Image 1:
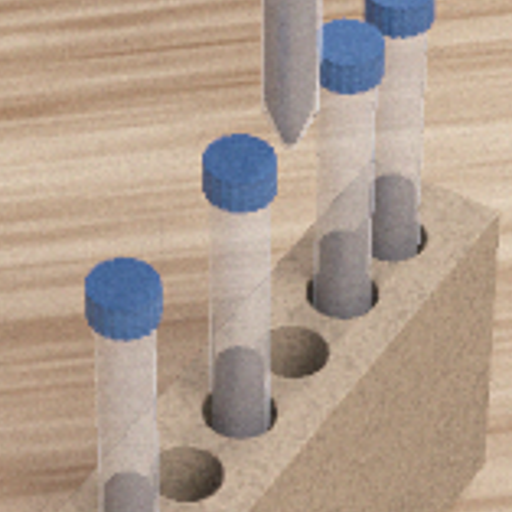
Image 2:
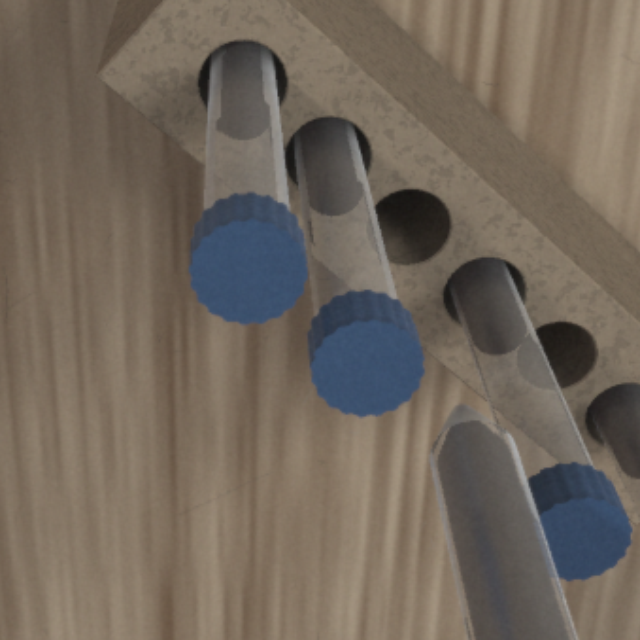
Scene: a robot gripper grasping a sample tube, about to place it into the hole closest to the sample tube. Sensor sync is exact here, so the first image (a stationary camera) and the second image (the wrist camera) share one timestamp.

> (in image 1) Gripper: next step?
It's lined up and straight, so push it straight in.
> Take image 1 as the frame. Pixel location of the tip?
(289, 145)
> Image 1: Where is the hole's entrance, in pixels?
(291, 350)
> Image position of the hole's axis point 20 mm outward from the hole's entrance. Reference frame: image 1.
(293, 254)
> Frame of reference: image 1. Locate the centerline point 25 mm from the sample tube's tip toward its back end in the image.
(290, 9)
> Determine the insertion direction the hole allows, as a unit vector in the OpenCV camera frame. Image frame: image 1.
[0.09, 0.79, 0.60]
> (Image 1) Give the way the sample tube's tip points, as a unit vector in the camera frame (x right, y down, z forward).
[0.09, 0.80, 0.59]
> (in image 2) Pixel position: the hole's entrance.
(408, 228)
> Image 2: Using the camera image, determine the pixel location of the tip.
(461, 412)
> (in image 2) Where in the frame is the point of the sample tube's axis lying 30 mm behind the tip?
(517, 624)
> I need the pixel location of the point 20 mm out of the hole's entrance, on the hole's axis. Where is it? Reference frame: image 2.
(430, 302)
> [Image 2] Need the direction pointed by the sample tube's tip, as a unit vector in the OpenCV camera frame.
[0.02, -0.46, 0.89]
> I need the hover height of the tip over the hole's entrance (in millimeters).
41.8 mm
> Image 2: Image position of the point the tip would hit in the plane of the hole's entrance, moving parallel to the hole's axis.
(408, 233)
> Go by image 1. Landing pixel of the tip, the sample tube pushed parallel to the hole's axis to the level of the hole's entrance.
(287, 350)
